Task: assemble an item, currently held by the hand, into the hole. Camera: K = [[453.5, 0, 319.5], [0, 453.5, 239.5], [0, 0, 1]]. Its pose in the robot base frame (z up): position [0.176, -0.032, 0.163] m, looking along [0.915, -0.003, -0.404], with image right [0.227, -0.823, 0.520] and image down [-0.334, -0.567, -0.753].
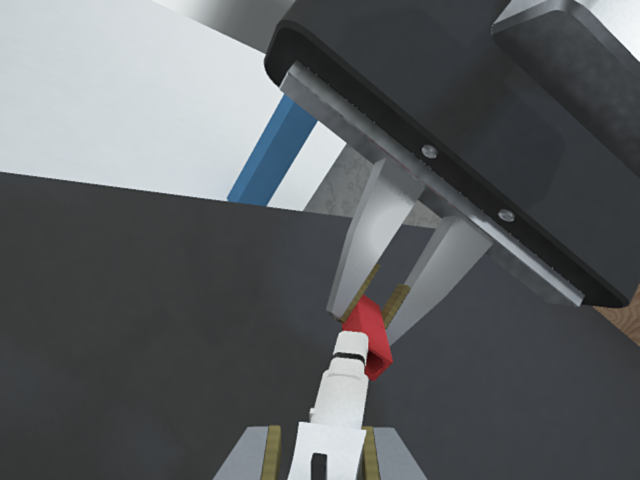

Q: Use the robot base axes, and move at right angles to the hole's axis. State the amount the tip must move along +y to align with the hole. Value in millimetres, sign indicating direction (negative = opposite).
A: -11
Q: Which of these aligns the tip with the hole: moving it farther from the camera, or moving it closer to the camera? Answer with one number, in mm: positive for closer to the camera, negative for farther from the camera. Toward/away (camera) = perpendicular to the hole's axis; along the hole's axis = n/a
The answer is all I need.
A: -13
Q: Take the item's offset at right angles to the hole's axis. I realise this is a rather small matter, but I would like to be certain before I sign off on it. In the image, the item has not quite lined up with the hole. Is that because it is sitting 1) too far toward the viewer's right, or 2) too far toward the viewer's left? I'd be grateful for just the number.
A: 2
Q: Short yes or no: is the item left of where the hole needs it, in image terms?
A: Yes
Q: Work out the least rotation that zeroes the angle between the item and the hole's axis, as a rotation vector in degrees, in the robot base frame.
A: [1, 3, 10]
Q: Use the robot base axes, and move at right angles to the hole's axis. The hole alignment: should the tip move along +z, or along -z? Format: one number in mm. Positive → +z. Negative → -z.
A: -8
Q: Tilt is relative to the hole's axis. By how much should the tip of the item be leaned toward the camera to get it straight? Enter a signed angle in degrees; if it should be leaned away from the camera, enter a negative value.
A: 4°
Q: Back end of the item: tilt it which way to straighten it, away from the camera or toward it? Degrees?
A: Away from the camera, 4°
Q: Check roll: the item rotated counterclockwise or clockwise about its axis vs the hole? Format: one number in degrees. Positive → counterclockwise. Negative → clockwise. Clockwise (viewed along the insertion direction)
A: 37
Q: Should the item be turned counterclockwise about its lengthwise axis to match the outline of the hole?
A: No
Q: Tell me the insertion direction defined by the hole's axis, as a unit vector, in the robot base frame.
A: [0.98, 0.19, -0.12]
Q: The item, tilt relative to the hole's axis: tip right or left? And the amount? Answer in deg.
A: 9° right
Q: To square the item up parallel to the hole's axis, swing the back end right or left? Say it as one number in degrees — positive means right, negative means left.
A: 9
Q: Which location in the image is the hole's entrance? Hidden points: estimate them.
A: x=368, y=362
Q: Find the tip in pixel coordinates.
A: x=353, y=341
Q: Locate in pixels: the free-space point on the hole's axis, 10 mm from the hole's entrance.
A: x=372, y=385
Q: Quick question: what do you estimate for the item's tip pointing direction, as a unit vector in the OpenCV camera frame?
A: [0.17, -0.30, 0.94]
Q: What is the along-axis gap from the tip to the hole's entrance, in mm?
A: 9
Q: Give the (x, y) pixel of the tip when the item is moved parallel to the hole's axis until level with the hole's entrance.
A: x=351, y=322
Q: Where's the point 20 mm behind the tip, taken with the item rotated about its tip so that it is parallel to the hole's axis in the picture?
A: x=359, y=393
